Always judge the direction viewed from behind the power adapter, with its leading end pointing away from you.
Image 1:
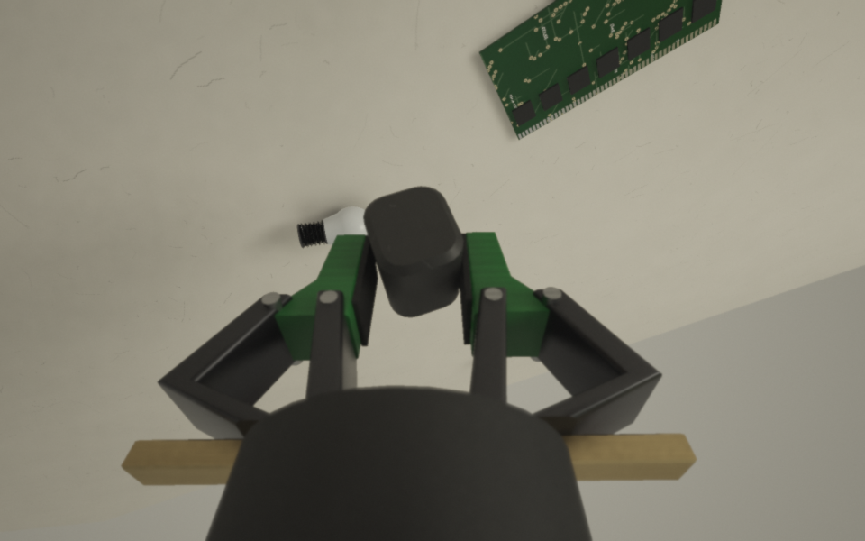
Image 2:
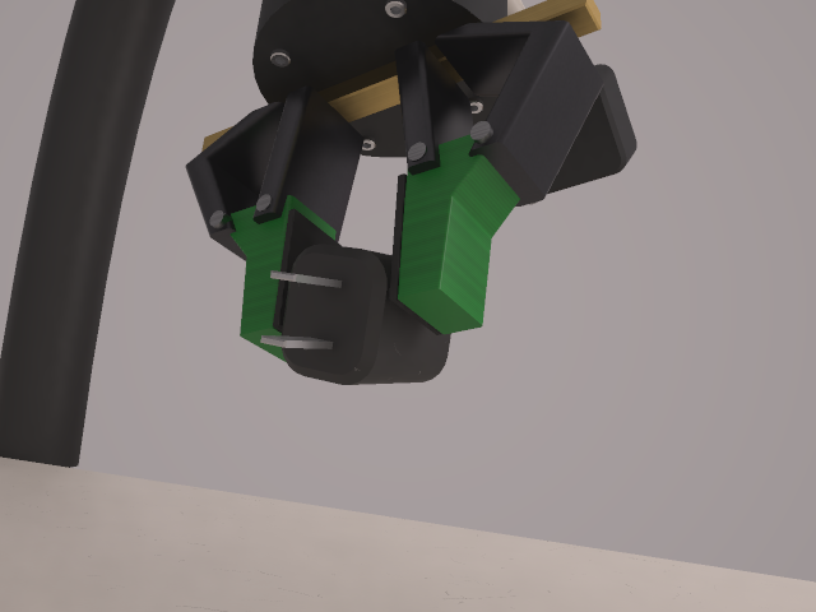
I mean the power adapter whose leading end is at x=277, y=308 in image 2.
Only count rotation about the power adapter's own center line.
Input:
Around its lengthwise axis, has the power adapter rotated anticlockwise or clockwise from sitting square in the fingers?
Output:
anticlockwise
